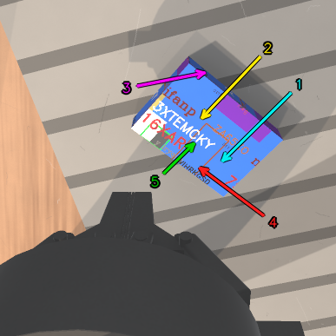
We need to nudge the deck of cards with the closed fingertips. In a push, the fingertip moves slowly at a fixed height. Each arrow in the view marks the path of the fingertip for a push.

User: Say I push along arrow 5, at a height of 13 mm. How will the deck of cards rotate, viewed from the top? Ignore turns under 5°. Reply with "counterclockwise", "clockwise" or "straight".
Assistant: straight
